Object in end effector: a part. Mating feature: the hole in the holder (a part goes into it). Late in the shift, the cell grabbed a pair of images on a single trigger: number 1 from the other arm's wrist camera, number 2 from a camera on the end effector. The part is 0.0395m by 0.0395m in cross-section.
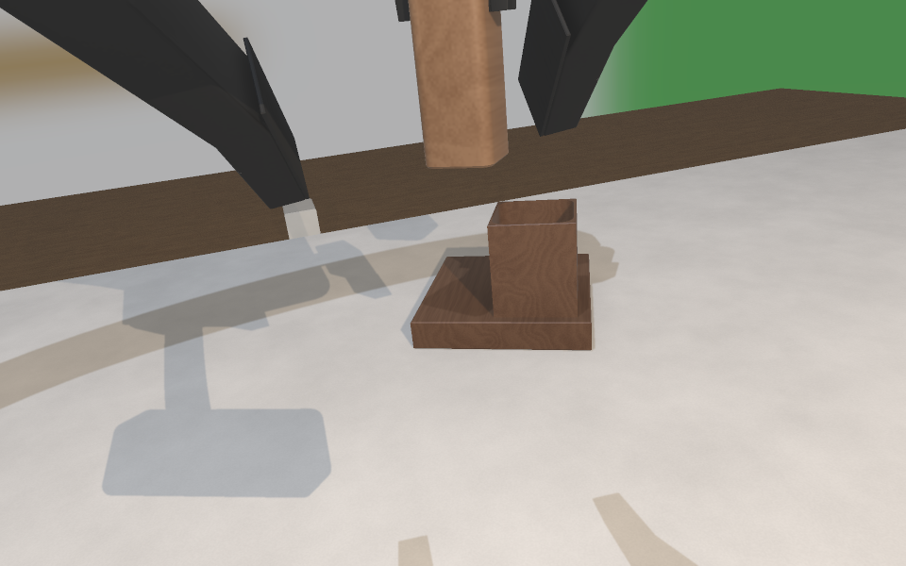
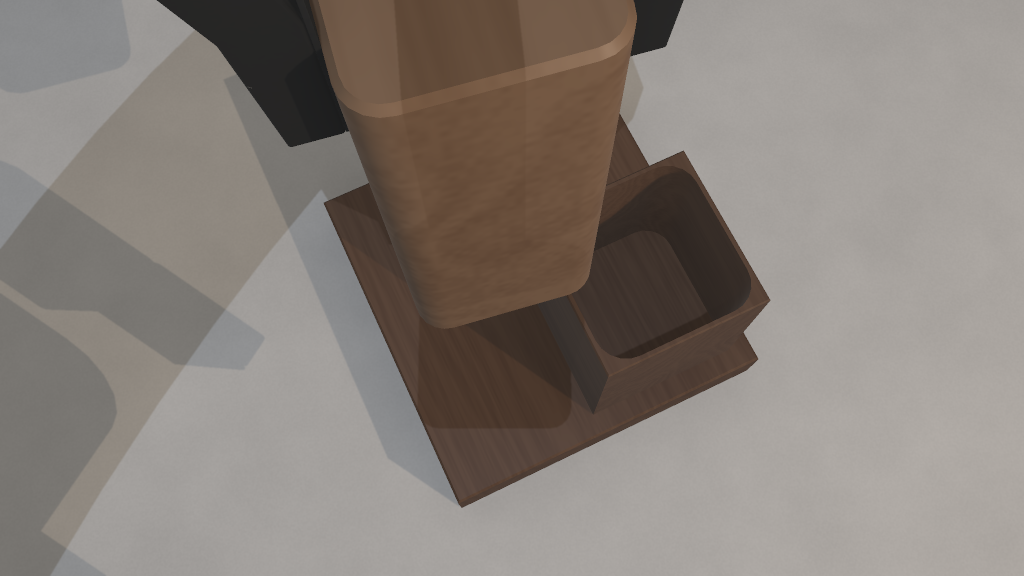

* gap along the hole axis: 26.3 mm
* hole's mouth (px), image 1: [533, 211]
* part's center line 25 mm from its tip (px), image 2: [482, 186]
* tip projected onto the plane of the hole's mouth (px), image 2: [490, 268]
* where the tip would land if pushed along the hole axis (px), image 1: [471, 206]
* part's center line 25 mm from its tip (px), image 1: [464, 115]

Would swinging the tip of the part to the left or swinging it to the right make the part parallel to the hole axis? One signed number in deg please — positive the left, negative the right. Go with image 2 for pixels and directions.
0
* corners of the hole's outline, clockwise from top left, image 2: [534, 222], [681, 156], [763, 297], [610, 369]
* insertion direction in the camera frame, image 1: [0.10, 0.92, 0.39]

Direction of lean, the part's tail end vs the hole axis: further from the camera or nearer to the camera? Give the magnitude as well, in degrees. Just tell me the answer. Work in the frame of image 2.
1° further

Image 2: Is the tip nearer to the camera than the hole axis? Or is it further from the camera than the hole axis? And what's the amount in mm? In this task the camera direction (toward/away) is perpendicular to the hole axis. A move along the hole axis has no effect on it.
8.2 mm nearer

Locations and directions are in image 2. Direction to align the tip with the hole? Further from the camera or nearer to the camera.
further

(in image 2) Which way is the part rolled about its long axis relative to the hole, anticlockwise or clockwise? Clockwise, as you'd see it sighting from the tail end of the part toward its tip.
clockwise

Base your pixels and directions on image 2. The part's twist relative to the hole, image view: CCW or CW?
CW
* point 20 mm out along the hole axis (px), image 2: [657, 231]
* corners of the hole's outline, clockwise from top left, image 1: [499, 202], [574, 199], [573, 222], [489, 224]
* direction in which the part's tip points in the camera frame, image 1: [0.09, 0.92, 0.38]
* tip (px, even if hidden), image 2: [487, 231]
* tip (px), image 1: [468, 161]
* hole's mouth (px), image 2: [647, 259]
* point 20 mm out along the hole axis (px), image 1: [532, 175]

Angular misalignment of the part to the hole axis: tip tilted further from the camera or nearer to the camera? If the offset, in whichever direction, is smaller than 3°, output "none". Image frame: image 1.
none
